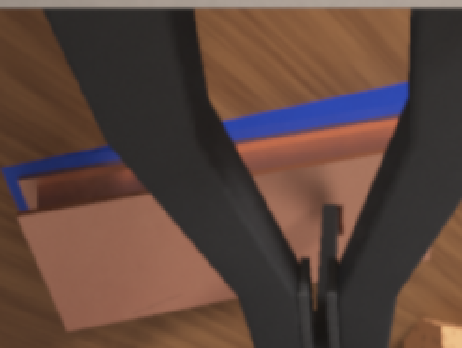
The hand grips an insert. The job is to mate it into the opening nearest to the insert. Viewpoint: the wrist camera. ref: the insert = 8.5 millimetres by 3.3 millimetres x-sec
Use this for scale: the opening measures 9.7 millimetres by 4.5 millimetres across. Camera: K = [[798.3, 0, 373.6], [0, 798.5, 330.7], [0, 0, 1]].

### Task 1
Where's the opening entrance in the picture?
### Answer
[334, 221]
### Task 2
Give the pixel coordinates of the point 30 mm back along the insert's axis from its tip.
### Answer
[325, 312]
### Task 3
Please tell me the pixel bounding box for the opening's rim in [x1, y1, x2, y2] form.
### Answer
[324, 204, 344, 238]
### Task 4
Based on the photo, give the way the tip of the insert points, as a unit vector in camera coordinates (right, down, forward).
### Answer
[0.00, -0.76, 0.65]
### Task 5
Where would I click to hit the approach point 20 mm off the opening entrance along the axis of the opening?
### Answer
[355, 278]
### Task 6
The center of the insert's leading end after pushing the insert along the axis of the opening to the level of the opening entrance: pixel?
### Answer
[328, 211]
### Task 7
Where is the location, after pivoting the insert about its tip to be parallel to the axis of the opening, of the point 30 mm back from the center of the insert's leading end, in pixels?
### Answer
[364, 307]
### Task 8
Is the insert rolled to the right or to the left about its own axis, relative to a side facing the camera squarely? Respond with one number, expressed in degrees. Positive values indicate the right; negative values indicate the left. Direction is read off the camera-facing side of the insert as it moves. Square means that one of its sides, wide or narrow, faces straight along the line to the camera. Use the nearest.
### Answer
-5
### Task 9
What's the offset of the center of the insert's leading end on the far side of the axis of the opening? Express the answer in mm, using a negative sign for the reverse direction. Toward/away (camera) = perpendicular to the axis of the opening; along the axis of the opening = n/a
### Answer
-3.6
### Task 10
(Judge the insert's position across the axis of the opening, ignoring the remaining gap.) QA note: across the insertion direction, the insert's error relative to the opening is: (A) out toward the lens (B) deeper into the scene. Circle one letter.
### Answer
A
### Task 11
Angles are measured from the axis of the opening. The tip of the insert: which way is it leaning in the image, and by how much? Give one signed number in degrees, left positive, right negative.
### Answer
-15°
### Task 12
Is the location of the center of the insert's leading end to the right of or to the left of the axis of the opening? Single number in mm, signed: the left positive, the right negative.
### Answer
0.6
